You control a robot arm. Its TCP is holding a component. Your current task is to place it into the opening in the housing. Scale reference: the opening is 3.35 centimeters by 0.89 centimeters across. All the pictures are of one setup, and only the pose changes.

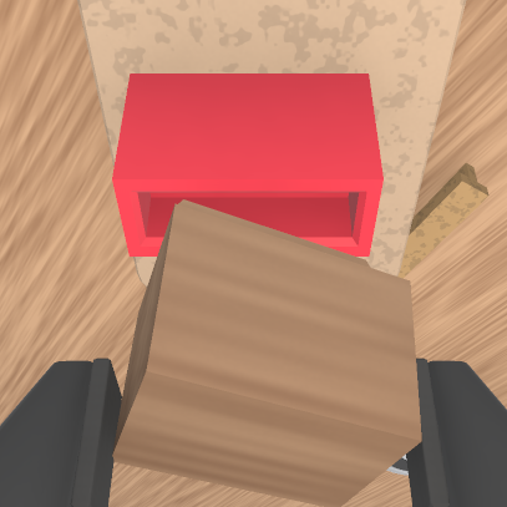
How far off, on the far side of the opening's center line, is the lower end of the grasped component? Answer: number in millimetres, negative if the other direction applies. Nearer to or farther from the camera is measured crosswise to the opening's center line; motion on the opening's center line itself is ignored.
-0.4

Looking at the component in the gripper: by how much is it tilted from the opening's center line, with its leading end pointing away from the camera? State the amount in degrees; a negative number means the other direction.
-1

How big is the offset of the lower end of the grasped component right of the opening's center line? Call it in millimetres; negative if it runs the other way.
3.5

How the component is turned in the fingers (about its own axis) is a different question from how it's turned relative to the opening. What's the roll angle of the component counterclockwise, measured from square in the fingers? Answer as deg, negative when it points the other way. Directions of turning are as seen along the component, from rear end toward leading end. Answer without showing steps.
-21

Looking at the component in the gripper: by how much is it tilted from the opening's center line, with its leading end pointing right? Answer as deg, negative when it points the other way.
3

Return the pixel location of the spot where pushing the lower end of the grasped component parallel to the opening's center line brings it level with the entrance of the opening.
(271, 218)

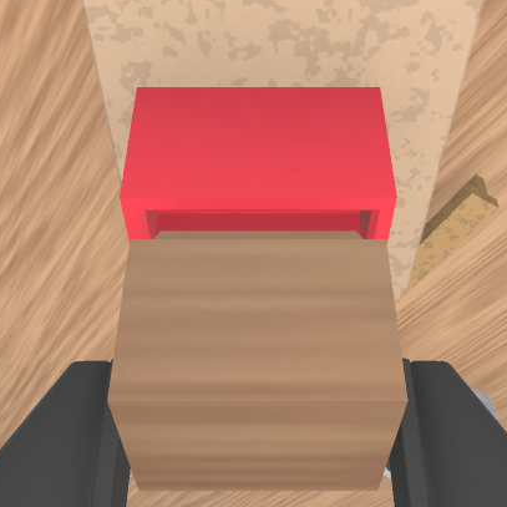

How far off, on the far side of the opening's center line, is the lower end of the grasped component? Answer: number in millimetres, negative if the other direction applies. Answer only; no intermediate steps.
0.0

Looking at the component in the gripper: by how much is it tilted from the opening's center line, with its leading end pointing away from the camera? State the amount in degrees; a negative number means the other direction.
0

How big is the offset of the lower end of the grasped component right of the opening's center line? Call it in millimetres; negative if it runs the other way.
0.0

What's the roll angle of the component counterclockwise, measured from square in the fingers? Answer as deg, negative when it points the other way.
0

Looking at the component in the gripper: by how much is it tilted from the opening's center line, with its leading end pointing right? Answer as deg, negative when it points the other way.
0

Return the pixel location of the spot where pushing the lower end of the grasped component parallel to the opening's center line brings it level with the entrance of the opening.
(258, 238)

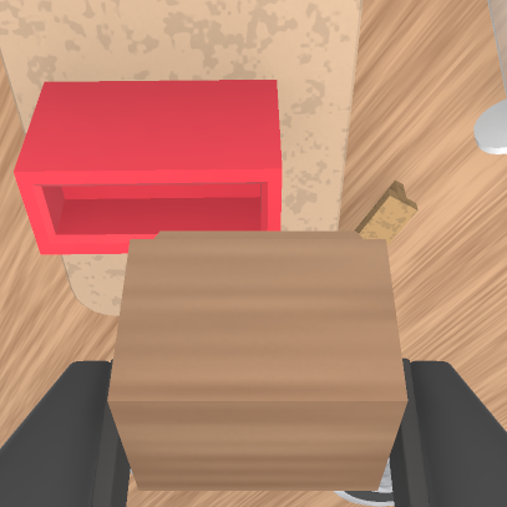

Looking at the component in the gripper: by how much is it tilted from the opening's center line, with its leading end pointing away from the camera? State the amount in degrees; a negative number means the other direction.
-5

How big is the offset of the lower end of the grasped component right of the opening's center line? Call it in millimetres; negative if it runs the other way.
16.2

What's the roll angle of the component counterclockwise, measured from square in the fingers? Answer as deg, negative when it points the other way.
0

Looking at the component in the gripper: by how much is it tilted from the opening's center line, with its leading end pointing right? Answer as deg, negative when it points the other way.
0

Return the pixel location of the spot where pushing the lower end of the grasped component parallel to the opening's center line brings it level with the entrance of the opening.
(257, 216)

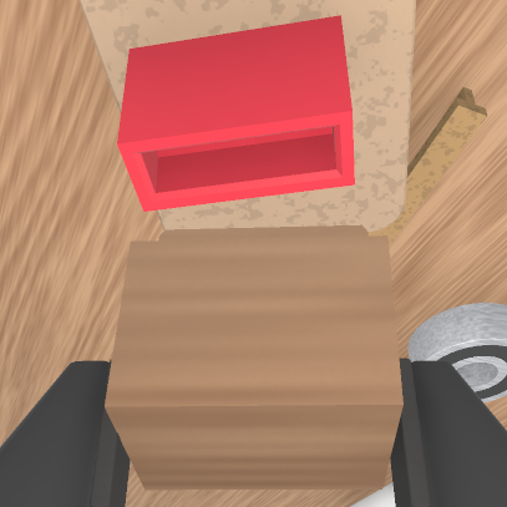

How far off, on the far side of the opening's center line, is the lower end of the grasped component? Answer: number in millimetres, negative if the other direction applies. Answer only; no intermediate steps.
-6.4

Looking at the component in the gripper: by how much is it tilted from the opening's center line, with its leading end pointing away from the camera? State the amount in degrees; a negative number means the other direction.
1

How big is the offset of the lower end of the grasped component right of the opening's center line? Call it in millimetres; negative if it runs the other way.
3.7

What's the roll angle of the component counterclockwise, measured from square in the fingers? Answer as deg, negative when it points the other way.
3

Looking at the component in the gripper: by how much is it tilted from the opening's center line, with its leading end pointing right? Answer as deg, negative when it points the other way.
2

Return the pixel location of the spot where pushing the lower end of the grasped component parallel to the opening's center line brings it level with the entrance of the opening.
(261, 133)

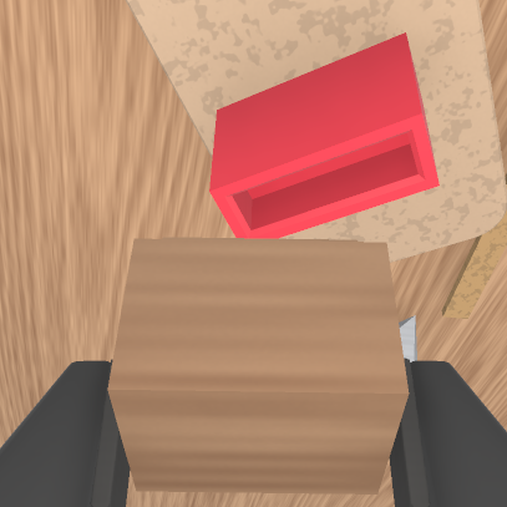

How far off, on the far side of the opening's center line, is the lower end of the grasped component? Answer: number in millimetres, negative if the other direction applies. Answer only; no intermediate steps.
-8.9

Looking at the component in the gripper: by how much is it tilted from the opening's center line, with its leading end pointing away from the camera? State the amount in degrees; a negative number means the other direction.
1

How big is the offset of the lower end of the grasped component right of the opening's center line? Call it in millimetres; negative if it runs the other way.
-10.8

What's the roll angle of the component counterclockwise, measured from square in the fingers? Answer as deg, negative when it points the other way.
-1

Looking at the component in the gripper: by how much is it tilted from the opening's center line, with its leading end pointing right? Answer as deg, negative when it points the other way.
-1

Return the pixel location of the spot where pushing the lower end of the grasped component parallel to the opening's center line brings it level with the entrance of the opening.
(262, 147)
